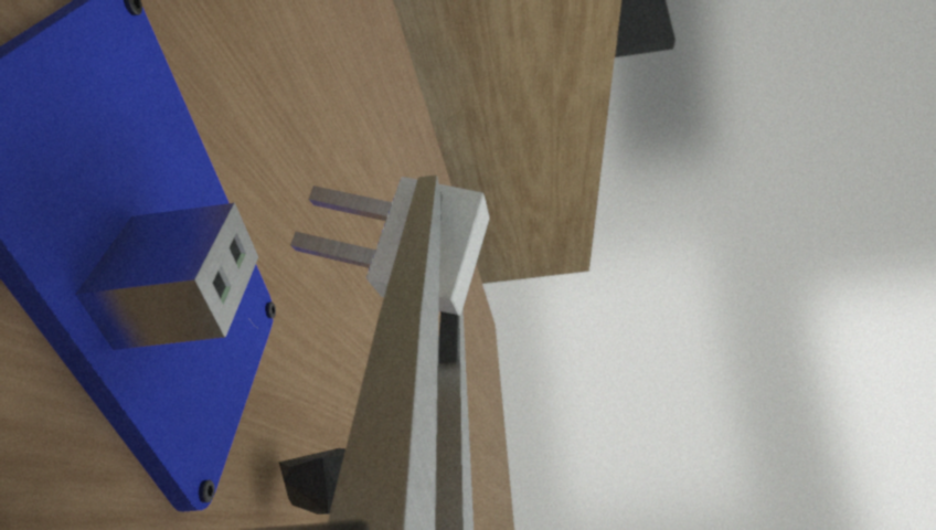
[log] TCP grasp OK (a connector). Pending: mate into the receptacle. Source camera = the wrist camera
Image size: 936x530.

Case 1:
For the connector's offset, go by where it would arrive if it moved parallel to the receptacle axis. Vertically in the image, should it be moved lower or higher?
Lower
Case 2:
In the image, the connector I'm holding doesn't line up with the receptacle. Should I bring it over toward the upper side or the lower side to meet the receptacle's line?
lower
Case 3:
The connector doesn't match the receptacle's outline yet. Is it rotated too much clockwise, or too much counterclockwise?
It's rotated too much counterclockwise.
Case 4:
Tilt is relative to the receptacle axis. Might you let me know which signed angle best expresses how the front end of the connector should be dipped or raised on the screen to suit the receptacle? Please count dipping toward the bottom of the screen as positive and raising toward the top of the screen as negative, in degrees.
+19°
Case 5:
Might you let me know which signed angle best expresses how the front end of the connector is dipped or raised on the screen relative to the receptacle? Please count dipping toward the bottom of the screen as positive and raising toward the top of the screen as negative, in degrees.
-19°
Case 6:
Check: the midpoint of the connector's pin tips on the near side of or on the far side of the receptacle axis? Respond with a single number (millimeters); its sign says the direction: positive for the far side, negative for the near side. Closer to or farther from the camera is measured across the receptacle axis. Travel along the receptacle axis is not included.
+13
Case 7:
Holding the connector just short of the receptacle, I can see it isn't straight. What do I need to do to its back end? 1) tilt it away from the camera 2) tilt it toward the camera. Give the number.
1
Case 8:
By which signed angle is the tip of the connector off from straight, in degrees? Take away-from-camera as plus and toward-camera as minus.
+9°
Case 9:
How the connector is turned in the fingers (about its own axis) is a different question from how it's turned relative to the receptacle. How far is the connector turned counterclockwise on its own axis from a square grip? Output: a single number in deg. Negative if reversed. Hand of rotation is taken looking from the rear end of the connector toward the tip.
+30
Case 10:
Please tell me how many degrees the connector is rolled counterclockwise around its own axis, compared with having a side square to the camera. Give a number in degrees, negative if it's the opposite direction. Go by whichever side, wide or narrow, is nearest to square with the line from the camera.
-19
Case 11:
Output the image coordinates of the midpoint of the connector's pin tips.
(304, 218)
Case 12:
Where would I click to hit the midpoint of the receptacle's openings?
(230, 267)
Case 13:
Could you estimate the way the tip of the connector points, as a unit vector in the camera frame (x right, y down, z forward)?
[-0.95, -0.22, 0.21]
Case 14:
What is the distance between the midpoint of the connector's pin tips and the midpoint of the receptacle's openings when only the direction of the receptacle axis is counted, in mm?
14 mm
